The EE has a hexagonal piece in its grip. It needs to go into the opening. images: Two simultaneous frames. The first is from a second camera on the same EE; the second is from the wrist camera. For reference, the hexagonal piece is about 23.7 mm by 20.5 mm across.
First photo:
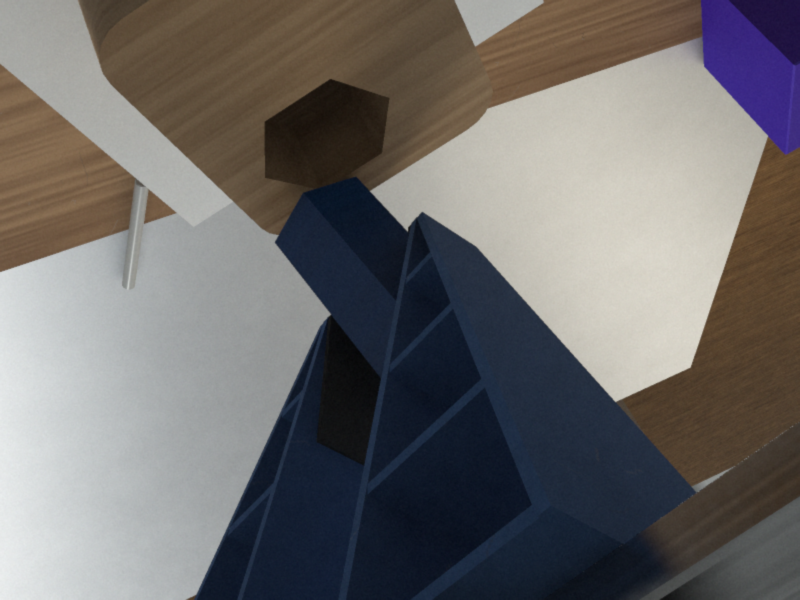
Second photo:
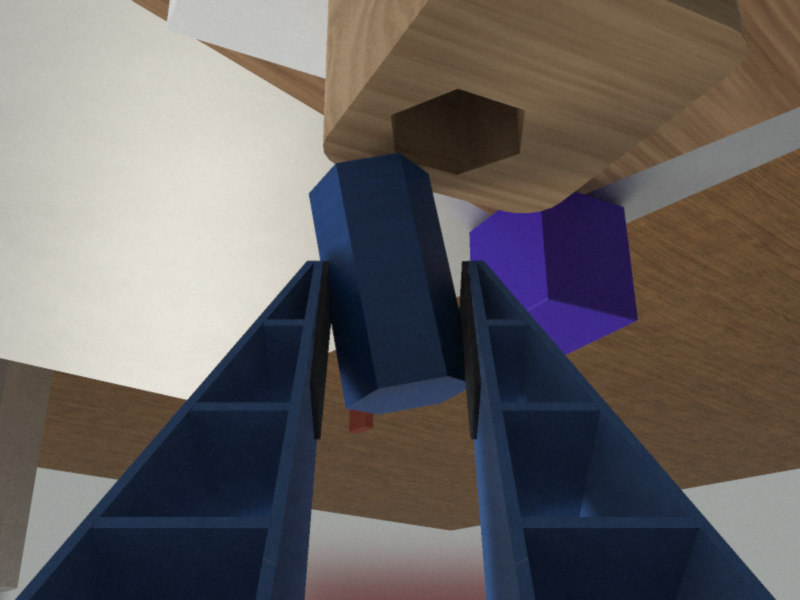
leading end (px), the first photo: (327, 224)
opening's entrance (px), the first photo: (326, 138)
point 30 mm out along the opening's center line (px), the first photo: (388, 256)
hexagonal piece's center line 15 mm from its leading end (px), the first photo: (366, 271)
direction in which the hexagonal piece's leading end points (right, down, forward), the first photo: [-0.54, -0.64, 0.55]
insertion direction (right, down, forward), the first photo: [-0.39, -0.76, 0.52]
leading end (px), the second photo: (368, 183)
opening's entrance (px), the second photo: (457, 135)
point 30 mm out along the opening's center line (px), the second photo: (462, 281)
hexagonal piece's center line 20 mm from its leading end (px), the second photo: (387, 278)
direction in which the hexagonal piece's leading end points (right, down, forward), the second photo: [-0.19, -0.93, 0.32]
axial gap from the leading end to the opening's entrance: 3.8 mm
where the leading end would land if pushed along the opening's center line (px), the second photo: (369, 166)
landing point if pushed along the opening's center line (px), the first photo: (320, 211)

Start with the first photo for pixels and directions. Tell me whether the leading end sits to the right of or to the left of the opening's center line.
left

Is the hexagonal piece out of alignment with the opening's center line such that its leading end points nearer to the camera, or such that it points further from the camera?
further

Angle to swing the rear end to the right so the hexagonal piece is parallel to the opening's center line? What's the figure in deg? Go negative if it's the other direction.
-11

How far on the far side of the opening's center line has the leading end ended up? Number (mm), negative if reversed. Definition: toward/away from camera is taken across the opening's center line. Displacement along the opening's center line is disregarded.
18.3
